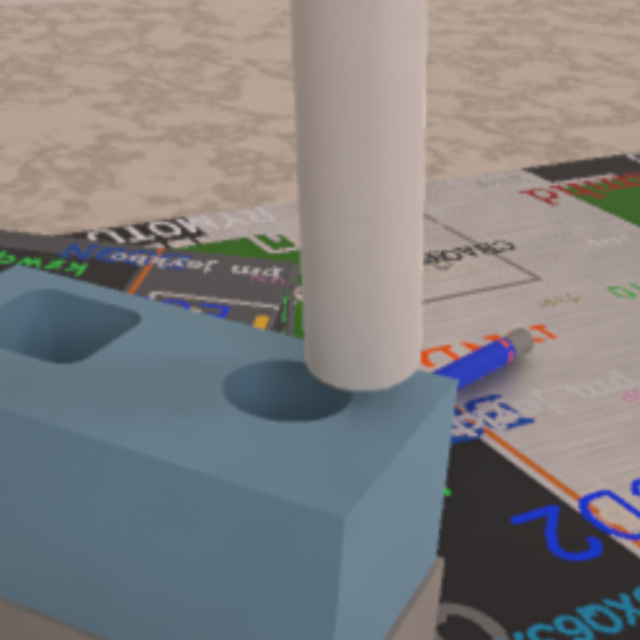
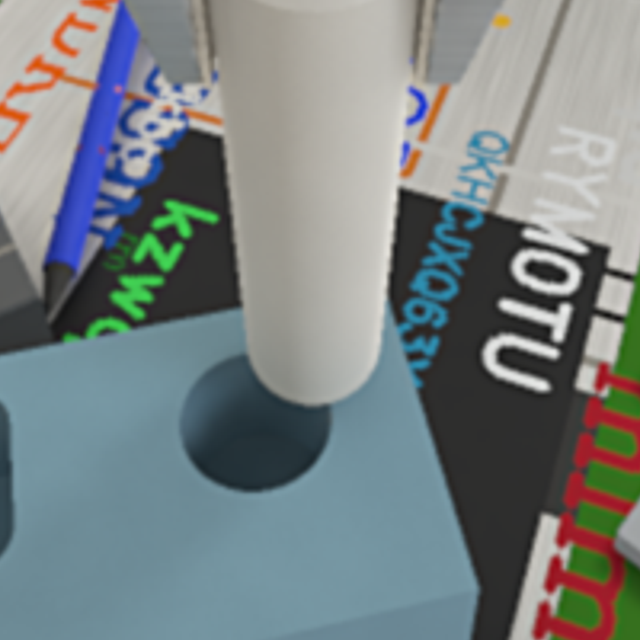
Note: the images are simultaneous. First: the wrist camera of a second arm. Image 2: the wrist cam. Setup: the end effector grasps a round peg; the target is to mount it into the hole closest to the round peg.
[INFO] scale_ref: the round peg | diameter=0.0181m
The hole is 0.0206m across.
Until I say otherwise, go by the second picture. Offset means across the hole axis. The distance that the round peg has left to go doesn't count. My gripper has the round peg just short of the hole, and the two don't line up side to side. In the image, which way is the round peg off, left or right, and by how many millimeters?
Right, 8.5 mm

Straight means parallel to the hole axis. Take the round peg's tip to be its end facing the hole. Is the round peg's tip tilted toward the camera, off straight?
No.

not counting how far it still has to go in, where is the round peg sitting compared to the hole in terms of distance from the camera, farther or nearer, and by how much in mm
farther, 8.4 mm
